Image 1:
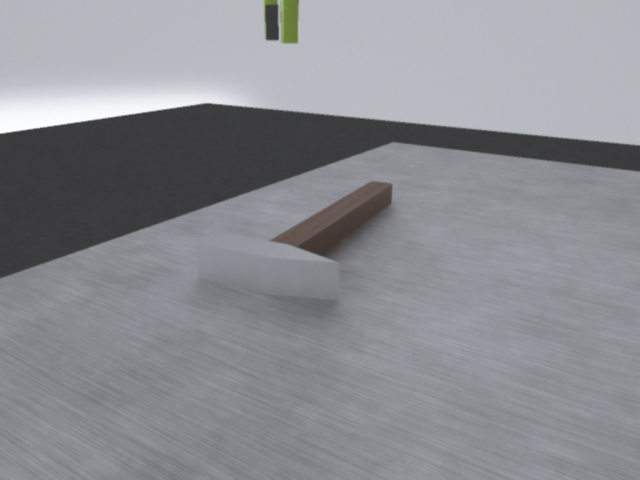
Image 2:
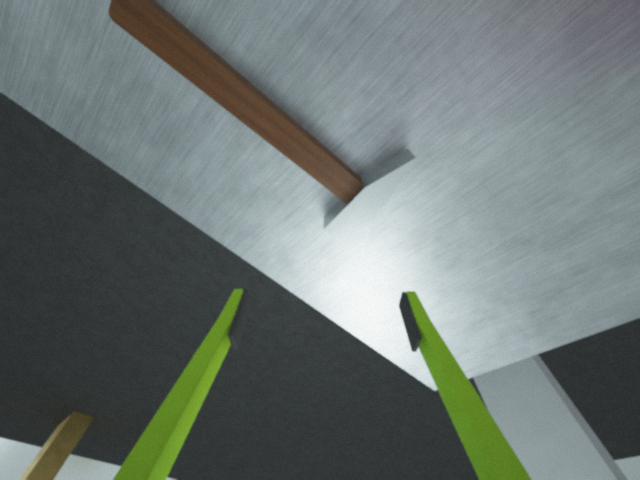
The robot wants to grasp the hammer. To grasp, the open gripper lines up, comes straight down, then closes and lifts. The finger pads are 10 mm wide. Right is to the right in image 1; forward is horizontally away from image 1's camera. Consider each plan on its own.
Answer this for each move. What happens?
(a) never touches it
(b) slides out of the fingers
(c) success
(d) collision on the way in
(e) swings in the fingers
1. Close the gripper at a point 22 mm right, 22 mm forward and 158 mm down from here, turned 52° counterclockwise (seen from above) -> e
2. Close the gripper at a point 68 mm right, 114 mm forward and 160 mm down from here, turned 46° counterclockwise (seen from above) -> e
